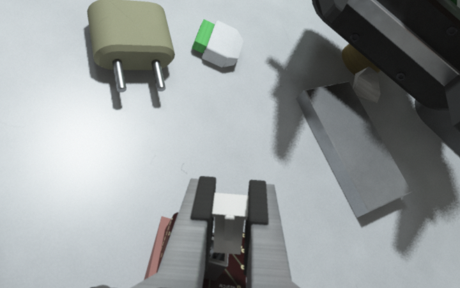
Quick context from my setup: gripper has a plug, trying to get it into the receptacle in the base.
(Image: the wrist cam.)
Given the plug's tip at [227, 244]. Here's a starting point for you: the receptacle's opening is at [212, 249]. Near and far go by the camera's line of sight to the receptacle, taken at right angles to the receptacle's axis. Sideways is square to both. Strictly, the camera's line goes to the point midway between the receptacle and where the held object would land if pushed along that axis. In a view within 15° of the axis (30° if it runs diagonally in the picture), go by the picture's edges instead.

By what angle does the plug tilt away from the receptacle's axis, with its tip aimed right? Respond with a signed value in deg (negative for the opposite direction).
16
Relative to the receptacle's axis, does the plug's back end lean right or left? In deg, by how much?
16 degrees left
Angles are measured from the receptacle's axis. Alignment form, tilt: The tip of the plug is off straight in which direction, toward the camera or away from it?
The tip is off straight by 15° away from the camera.
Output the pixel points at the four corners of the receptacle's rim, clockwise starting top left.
[201, 236], [225, 243], [224, 261], [199, 254]
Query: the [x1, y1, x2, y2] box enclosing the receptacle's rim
[199, 236, 225, 261]
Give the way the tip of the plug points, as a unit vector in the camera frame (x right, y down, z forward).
[-0.08, 0.72, 0.69]
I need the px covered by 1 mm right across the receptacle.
2.7
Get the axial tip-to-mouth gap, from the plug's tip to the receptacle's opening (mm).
7.0
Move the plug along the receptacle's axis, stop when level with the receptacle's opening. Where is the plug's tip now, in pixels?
[220, 254]
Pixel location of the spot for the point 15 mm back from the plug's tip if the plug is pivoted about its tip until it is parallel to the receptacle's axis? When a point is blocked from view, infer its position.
[245, 221]
